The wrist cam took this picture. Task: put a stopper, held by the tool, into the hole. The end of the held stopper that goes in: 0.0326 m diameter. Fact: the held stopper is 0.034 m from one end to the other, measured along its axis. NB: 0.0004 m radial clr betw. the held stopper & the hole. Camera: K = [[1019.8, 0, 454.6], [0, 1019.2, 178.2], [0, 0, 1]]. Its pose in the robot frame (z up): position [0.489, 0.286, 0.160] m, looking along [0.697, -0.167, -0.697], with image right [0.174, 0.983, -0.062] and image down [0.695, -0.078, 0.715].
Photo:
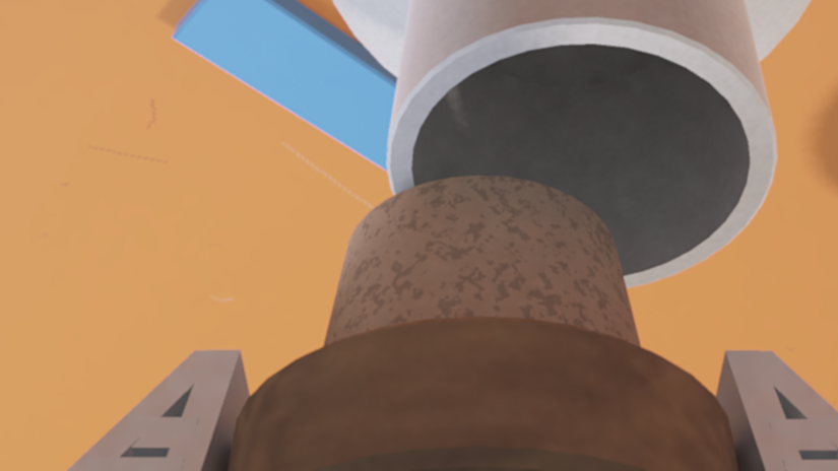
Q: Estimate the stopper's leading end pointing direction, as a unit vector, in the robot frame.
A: [-0.04, -0.04, -1.00]
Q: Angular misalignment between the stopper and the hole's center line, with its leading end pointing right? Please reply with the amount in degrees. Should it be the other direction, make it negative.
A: -3
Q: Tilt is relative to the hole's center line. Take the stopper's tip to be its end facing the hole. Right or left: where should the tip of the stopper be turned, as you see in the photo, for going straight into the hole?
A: right
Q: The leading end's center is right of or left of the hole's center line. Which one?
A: Left
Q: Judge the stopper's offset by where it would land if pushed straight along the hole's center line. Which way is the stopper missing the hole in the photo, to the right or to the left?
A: It's missing it to the left.
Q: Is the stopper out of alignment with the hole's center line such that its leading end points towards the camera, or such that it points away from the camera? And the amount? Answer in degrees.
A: Towards, 2°
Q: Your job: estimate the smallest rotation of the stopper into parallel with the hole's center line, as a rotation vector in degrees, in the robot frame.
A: [2, -2, 0]
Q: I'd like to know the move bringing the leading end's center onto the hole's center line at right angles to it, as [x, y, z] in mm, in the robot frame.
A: [-10.8, 11.4, 0.0]
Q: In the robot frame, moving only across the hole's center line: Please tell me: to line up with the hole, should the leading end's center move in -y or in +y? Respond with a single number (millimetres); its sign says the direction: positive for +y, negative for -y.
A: 11.4
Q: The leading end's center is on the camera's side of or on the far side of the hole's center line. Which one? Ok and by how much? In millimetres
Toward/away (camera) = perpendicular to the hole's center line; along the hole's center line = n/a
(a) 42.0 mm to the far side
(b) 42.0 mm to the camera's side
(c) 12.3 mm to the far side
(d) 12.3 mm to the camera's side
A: c
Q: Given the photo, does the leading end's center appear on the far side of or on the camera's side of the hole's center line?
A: Far side
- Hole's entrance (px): [578, 176]
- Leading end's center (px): [481, 267]
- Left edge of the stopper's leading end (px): [346, 269]
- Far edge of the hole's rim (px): [571, 280]
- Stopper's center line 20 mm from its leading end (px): [481, 435]
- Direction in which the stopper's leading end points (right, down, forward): [0.01, -0.74, 0.68]
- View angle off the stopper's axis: 52°
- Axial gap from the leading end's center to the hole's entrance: 2.0 mm
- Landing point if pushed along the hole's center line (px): [481, 253]
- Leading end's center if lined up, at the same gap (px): [578, 190]
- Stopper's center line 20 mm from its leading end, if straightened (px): [471, 431]
